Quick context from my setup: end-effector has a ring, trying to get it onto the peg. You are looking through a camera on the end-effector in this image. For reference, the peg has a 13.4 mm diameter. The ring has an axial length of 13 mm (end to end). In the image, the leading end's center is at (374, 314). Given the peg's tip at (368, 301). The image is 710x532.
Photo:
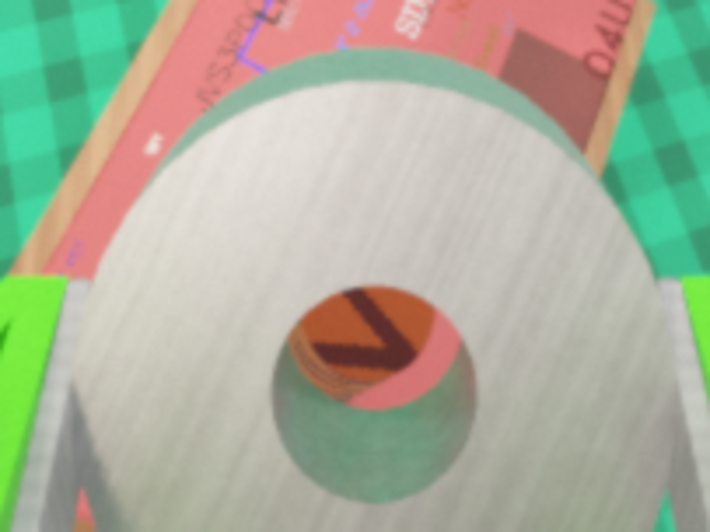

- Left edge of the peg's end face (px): (299, 300)
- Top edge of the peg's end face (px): (368, 227)
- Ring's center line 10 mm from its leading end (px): (374, 371)
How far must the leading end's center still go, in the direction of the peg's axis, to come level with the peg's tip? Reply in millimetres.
Hard to tell from nearly end-on: about 12 to 26 mm. A side view would settle it.
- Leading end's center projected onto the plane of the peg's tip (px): (339, 344)
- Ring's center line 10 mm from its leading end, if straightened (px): (394, 297)
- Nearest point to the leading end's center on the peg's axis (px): (406, 265)
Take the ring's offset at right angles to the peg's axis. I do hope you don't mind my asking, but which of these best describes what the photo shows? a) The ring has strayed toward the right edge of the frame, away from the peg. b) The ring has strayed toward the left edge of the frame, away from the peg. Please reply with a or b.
b
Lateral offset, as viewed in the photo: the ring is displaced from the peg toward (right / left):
Left
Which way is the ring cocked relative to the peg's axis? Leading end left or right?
Right
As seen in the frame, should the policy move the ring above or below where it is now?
Above
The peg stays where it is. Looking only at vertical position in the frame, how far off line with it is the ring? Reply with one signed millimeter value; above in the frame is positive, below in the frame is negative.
-3.7 mm
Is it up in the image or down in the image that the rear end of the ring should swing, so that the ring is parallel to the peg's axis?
Up
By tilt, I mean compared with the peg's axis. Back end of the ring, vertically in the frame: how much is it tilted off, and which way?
28°, down
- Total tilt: 29°
